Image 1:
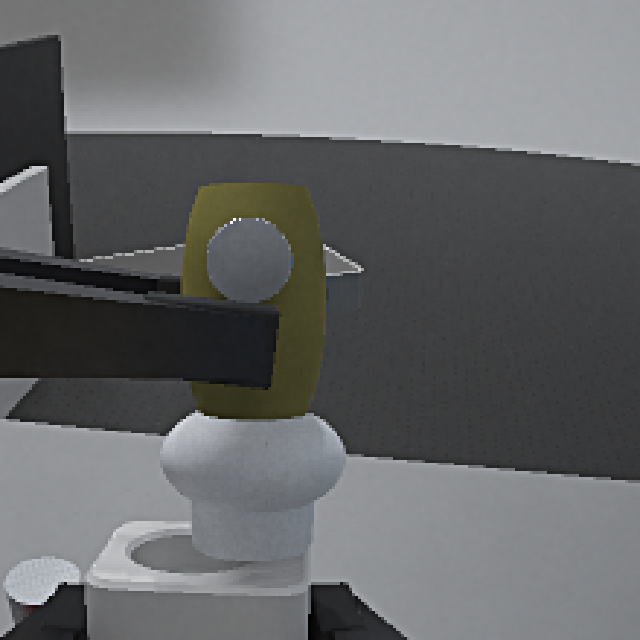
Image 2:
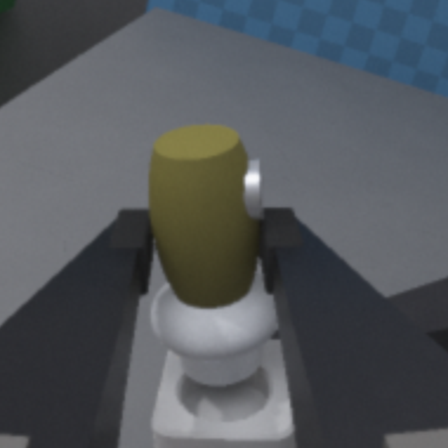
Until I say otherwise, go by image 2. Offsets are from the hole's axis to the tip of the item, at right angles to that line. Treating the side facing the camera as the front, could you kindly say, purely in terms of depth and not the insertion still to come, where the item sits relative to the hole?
Behind it

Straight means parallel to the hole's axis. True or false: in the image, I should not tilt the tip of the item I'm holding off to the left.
False
